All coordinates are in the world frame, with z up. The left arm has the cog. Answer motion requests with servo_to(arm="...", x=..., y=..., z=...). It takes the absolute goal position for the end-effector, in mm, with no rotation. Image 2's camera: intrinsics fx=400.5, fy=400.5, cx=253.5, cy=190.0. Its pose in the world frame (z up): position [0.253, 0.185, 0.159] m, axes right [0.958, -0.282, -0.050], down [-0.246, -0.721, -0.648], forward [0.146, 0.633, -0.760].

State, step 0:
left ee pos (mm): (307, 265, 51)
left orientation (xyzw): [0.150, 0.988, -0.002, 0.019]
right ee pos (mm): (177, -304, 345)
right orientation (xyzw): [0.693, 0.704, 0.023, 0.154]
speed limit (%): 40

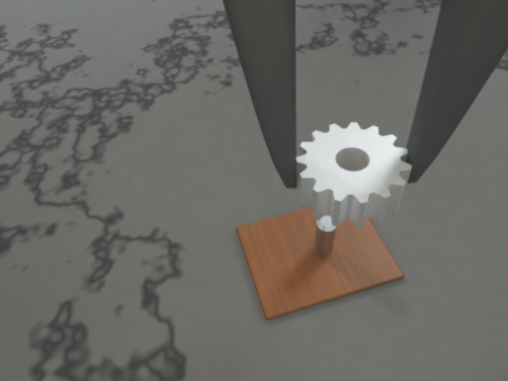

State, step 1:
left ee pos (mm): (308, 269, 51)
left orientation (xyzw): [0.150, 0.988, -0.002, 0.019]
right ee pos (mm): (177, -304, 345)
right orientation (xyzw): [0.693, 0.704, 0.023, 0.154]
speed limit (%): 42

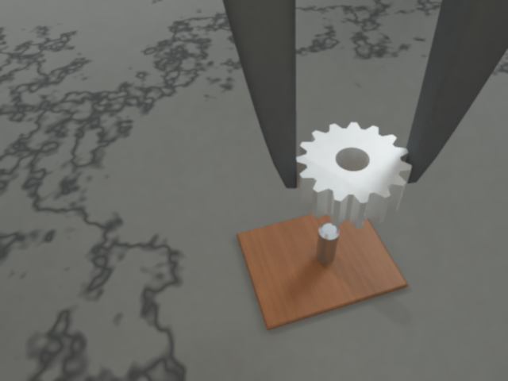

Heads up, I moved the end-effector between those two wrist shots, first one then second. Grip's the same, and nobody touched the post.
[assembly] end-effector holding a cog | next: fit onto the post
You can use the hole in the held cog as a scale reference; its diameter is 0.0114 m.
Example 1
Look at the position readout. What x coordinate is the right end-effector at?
177 mm
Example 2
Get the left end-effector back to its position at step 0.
servo_to(arm="left", x=307, y=265, z=51)
